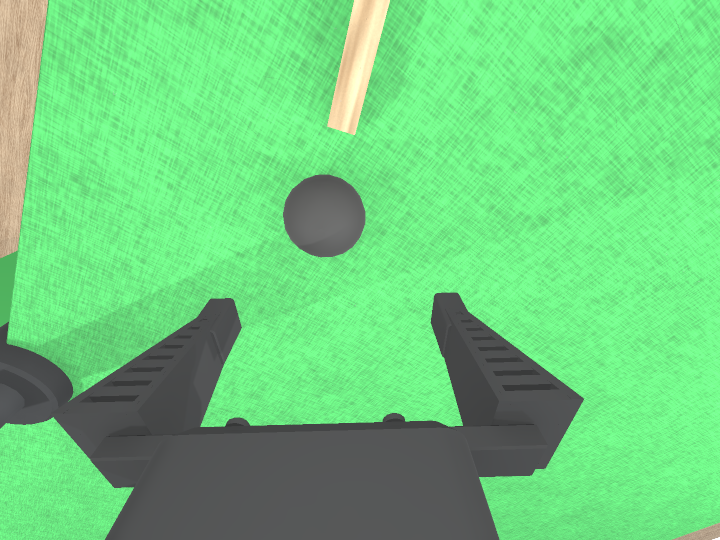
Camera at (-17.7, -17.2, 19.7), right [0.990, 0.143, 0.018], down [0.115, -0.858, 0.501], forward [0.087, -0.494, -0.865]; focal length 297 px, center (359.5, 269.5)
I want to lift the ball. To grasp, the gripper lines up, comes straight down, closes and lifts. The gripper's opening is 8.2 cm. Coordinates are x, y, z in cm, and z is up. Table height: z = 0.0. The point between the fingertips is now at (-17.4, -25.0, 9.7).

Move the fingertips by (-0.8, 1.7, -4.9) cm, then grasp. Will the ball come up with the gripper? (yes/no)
no

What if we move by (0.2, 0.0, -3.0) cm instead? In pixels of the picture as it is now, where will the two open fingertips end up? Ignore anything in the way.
(262, 276) and (422, 272)

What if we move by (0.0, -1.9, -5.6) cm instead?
(270, 281) and (403, 278)

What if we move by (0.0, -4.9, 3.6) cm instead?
(215, 464) and (420, 458)

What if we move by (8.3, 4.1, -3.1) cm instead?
(435, 221) and (609, 217)

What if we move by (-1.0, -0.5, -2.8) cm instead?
(237, 284) and (398, 280)

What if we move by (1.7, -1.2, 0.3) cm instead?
(276, 343) and (463, 338)

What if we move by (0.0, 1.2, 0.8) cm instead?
(229, 301) and (444, 296)

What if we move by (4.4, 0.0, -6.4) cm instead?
(345, 256) and (477, 252)
